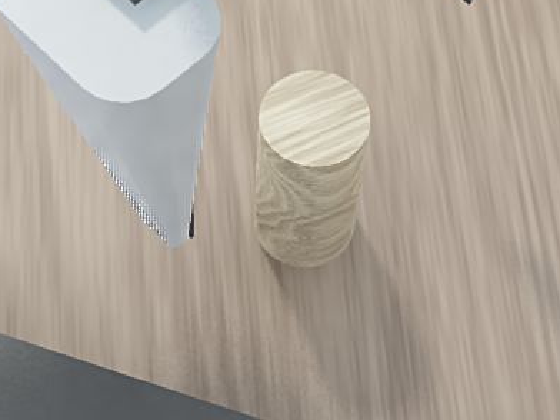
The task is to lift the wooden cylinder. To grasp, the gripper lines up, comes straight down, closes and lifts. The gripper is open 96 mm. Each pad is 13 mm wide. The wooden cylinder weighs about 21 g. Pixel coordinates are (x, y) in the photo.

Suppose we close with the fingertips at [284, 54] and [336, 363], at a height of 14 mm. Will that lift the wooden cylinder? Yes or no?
Yes
